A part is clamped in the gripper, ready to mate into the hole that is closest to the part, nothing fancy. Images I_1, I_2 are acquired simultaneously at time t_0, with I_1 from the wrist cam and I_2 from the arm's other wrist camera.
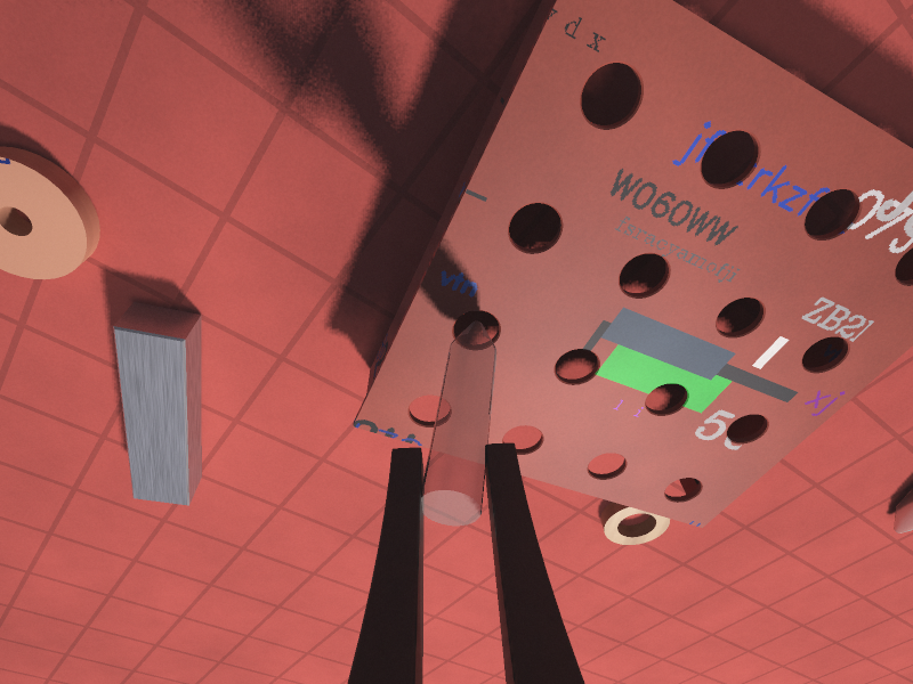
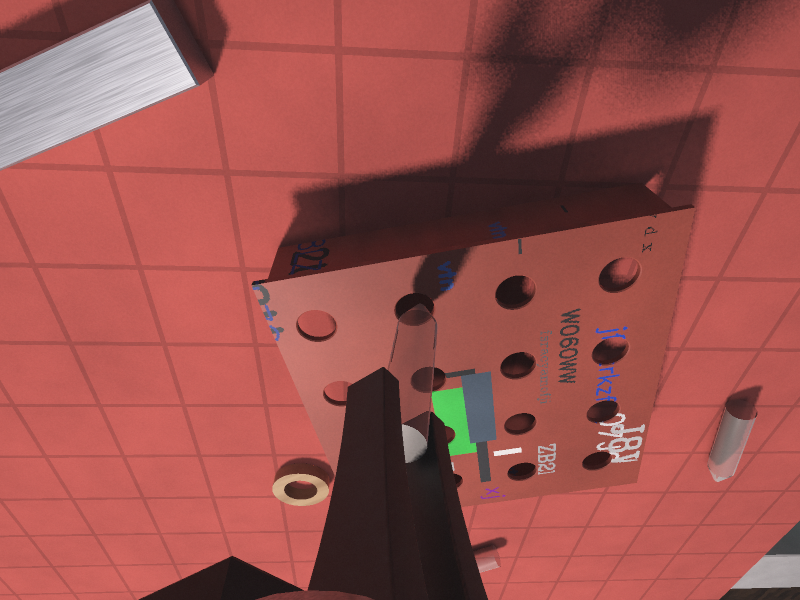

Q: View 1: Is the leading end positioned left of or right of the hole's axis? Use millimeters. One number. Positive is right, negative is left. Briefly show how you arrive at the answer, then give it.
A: Leading end at [476, 325], hole at [476, 330]
Gap along the axis ≈ 0.4 mm
Pushed straight in, it lands at [476, 324]
Its miss has a component of 1.1 px right
Scale that way ≈ 3.63 px/mm
Offset = 1.1 / 3.63 = 0.3 mm
=> 0.3
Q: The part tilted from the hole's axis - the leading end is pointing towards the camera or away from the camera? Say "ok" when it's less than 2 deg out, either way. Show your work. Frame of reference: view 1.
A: If it were straight, the part would be seen about 34° from end-on
It's seen about 39° from end-on
Its back end leans 39 - 34 = 5° away from the camera, so its leading end points towards the camera
=> towards
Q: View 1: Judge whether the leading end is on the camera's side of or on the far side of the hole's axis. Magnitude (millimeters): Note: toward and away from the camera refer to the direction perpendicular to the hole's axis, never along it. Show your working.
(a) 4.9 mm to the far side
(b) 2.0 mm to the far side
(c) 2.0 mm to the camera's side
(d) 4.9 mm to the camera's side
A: View 1: leading end at [476, 325], hole at [476, 330]
View 2: leading end at [420, 307], hole at [414, 309]
Let g be the gap along the axis, d the offset away from view 1's camera, and s the offset to the right in view 1
s ≈ 0.3 mm
In view 1 it looks -1.4 mm out along the axis: 0.57 g + 0.82 d = -1.4
In view 2 it looks 1.8 mm across the axis (right is positive): -0.82 d + 0.58 s = 1.8
Solving: g = 0.4 mm, d = -2.0 mm
=> c
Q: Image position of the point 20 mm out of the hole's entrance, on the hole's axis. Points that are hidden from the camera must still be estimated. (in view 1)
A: [482, 376]
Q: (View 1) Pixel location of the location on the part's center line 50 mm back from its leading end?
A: [454, 477]
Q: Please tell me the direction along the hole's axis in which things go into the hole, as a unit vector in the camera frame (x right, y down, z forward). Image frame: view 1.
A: [-0.04, -0.58, 0.81]
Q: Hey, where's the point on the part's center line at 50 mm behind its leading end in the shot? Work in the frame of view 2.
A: [403, 420]
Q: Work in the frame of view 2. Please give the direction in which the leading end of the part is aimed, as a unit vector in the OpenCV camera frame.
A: [0.12, -0.52, 0.85]
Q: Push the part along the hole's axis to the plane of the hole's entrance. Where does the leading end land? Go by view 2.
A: [420, 306]
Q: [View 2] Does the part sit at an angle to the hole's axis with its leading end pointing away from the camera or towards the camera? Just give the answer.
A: away
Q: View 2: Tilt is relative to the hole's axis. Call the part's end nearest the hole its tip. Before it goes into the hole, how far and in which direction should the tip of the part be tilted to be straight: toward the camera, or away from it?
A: 6° toward the camera
